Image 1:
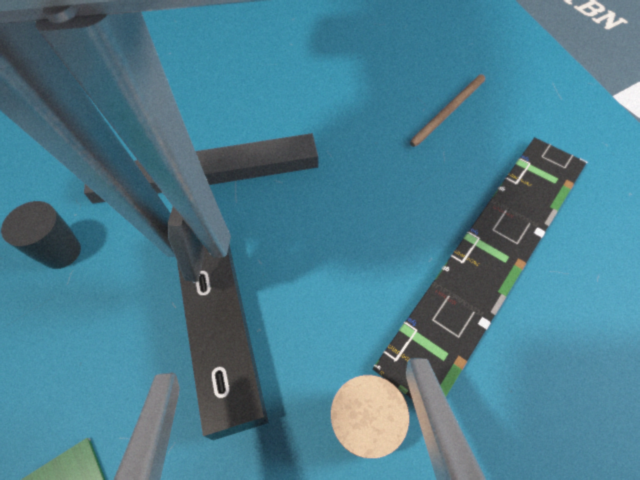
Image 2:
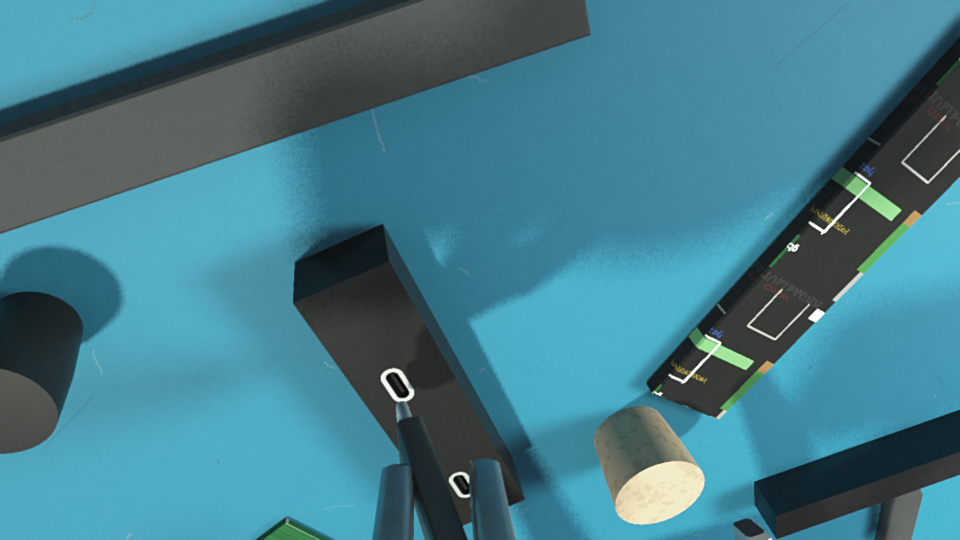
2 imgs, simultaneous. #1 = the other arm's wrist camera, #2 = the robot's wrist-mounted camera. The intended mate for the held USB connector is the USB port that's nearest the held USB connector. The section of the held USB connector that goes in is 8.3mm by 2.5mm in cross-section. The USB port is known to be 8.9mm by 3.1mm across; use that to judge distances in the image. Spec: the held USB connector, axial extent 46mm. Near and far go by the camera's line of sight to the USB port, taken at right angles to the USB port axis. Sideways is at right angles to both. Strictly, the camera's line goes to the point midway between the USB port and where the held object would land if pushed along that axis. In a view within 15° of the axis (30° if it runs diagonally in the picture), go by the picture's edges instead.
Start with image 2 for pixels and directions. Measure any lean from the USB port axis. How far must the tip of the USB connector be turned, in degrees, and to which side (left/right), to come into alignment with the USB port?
7.8 degrees, right
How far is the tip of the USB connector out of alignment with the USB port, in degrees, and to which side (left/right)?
7.8 degrees, left
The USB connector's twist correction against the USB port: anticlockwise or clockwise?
The twist correction is anticlockwise.
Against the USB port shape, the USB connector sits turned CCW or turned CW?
CW
